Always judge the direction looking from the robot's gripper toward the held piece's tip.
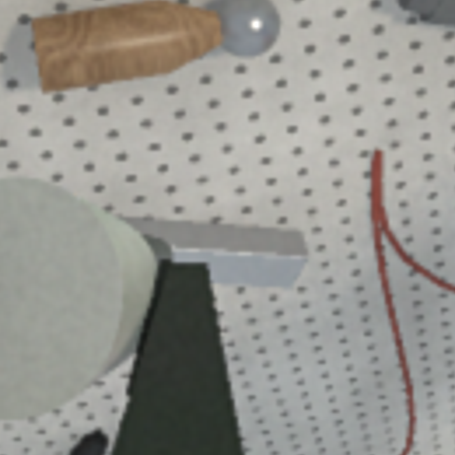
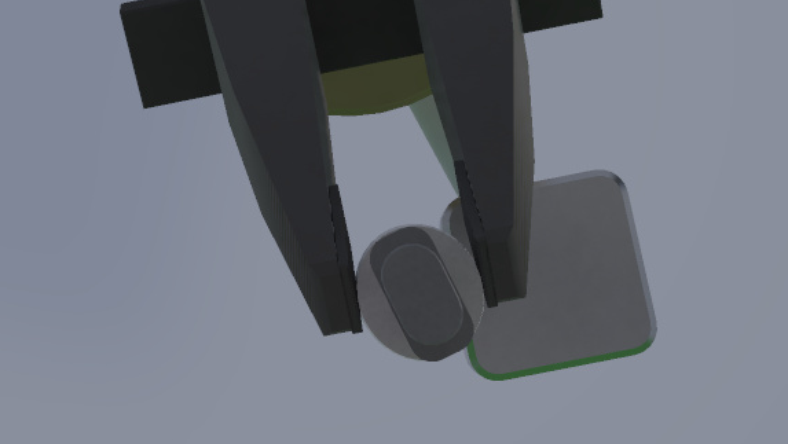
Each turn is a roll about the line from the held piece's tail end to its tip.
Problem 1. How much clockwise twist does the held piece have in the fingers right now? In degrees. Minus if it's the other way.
15.3
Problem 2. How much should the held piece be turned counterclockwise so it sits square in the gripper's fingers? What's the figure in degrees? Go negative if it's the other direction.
15.3
